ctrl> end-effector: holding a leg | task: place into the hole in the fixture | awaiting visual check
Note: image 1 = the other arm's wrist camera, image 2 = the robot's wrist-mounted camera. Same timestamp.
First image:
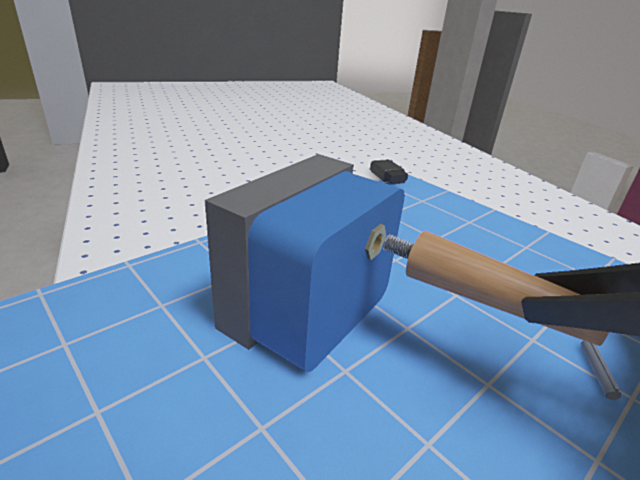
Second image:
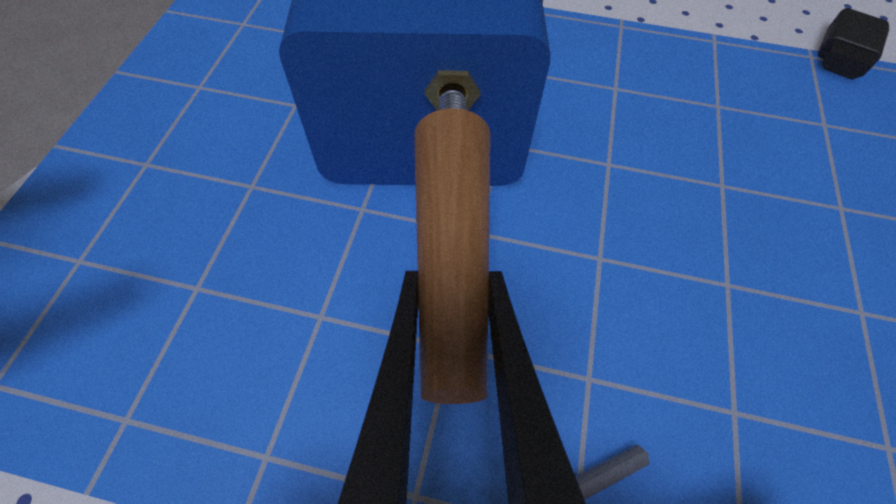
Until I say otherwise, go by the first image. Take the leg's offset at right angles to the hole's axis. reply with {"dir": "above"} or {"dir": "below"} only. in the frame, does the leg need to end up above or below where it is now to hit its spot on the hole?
{"dir": "below"}
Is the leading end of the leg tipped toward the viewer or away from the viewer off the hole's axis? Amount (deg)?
0.0°
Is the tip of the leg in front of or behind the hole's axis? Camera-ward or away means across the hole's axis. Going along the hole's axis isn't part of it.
in front
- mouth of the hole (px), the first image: [377, 242]
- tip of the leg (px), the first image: [386, 242]
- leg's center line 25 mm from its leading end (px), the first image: [427, 258]
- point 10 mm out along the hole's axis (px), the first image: [393, 248]
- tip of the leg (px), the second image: [452, 99]
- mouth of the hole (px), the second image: [452, 94]
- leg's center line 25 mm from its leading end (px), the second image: [452, 150]
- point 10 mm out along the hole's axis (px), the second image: [452, 113]
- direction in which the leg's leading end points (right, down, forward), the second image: [0.00, -0.87, 0.49]
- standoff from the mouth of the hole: 5.7 mm
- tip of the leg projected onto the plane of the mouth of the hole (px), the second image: [452, 89]
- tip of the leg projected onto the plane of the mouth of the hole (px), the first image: [378, 238]
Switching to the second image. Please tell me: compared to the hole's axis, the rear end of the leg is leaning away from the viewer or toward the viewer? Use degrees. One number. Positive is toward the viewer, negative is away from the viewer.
0.0
